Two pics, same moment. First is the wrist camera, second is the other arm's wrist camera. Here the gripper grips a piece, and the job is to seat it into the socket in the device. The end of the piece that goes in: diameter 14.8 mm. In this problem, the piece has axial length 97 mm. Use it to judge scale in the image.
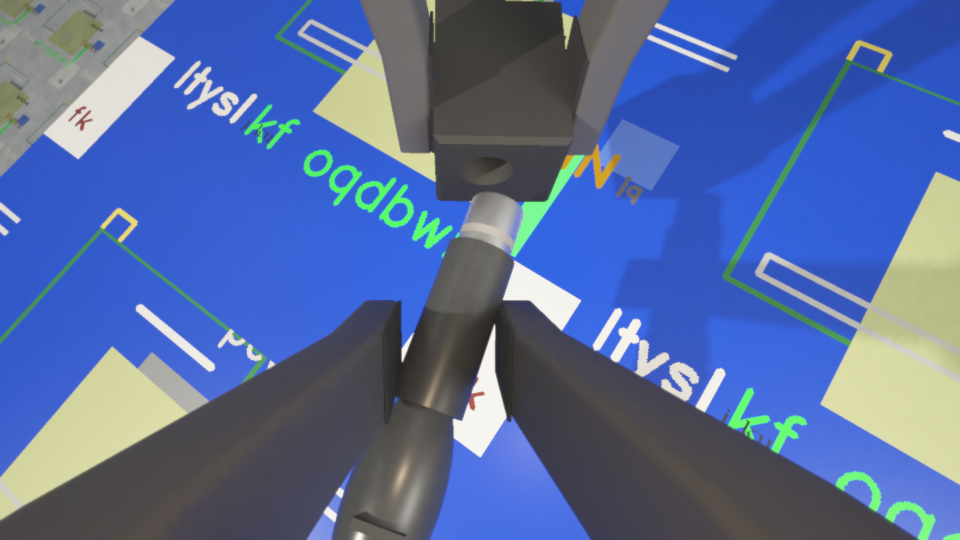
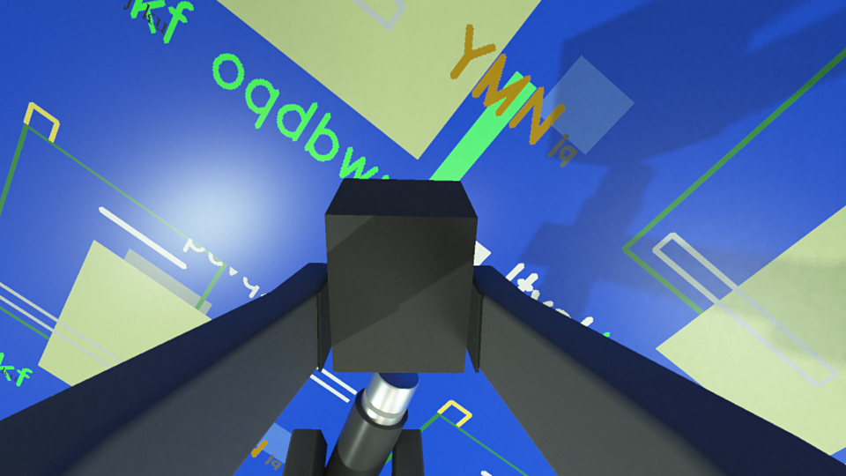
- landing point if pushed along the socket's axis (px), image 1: (497, 171)
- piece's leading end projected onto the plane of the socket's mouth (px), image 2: (398, 344)
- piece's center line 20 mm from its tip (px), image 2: (376, 417)
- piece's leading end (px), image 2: (398, 372)
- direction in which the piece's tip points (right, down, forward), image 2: [0.37, -0.86, -0.35]
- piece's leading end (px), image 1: (498, 206)
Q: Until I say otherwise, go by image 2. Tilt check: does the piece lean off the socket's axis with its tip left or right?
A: right
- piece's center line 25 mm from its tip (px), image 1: (469, 288)
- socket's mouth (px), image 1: (486, 171)
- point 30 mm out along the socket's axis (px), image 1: (489, 272)
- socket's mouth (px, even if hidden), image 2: (388, 343)
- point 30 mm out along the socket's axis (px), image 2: (387, 418)
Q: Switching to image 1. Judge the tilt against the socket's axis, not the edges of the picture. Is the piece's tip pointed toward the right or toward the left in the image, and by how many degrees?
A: Toward the right, 20°
